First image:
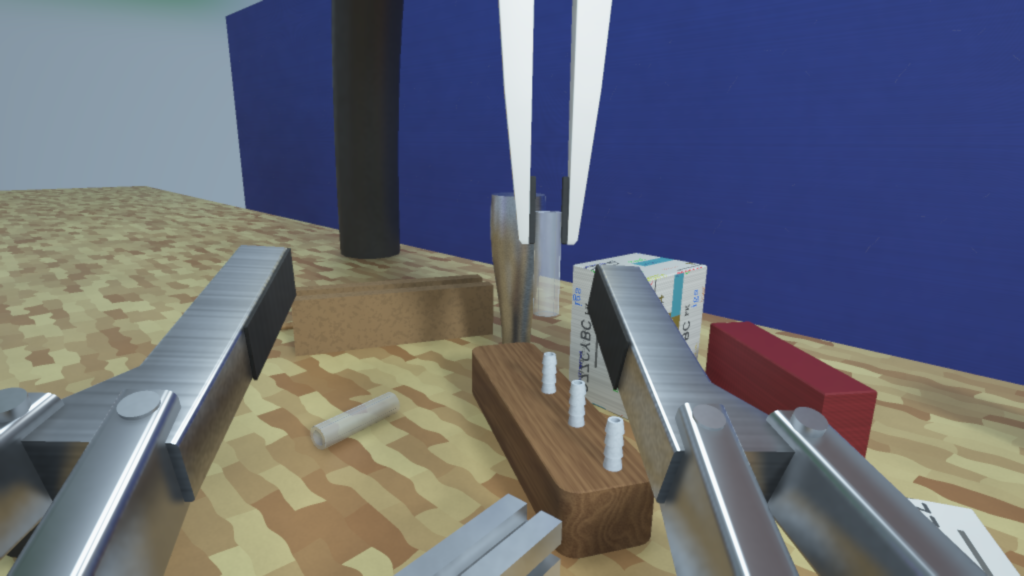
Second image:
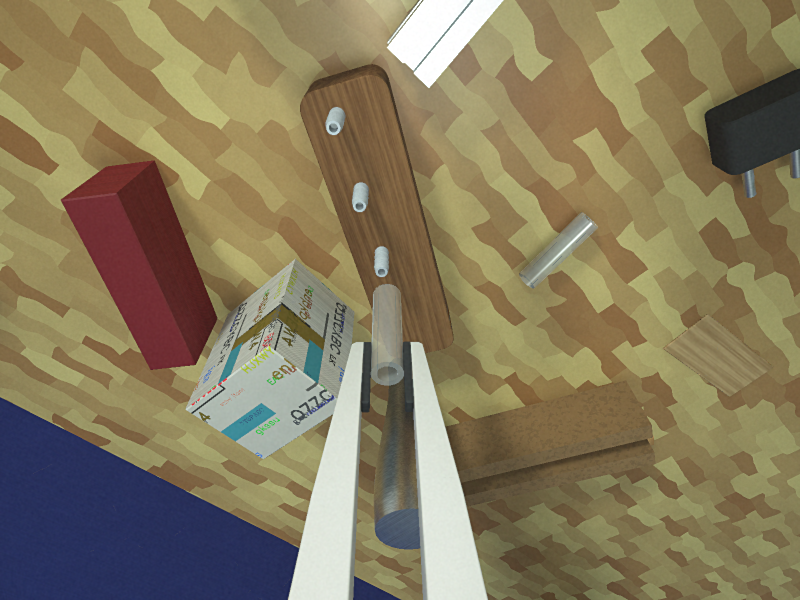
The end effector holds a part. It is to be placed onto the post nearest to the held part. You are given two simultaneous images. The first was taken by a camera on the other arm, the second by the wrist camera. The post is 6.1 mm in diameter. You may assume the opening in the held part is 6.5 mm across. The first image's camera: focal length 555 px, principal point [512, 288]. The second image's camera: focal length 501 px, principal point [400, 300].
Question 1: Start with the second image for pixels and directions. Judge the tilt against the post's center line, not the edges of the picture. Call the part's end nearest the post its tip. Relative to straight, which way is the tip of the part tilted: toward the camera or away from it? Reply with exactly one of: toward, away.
toward
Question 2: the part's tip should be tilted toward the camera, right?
no
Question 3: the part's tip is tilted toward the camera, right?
yes
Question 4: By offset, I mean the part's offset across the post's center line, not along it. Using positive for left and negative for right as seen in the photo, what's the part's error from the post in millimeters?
-2.2 mm
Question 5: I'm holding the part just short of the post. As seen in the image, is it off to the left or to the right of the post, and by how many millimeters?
To the right, 2.2 mm
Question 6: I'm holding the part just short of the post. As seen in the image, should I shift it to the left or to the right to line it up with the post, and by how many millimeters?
To the left, 2.2 mm
